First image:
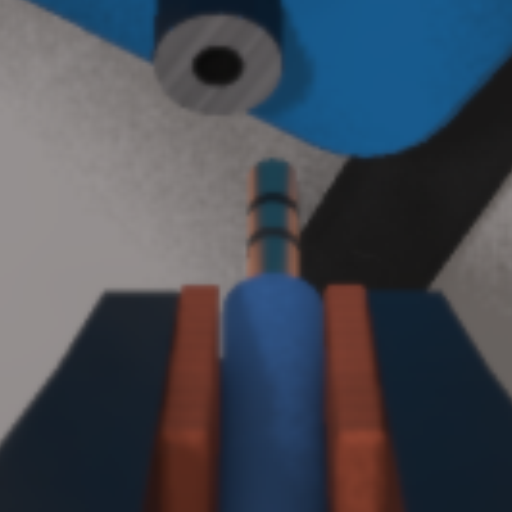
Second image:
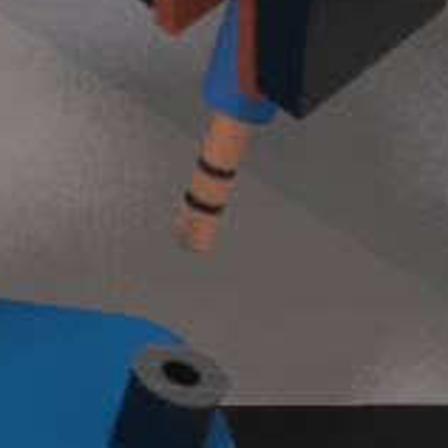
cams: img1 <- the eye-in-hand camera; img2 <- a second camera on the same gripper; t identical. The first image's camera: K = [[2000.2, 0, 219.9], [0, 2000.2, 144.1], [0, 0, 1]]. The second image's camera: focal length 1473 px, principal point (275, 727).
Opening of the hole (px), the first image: (218, 65)
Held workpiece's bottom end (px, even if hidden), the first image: (272, 172)
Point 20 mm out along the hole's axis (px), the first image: (215, 244)
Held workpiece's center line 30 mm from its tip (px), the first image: (272, 497)
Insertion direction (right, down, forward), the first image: [0.01, -0.64, 0.77]
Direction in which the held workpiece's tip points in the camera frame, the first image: [0.02, -0.64, 0.77]
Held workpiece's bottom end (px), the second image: (190, 243)
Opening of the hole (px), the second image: (181, 373)
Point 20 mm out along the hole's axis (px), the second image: (245, 188)
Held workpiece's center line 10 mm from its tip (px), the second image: (223, 144)
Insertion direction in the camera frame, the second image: [-0.32, 0.64, 0.70]
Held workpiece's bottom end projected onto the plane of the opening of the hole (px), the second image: (155, 348)
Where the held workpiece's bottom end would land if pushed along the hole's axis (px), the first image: (271, 71)
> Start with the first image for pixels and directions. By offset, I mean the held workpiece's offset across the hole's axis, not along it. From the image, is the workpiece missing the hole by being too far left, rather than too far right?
No
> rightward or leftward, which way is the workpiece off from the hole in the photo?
rightward
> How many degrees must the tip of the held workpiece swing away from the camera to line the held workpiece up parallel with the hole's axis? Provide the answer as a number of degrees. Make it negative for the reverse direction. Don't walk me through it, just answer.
0
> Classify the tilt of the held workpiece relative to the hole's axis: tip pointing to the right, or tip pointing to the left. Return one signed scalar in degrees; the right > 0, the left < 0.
1
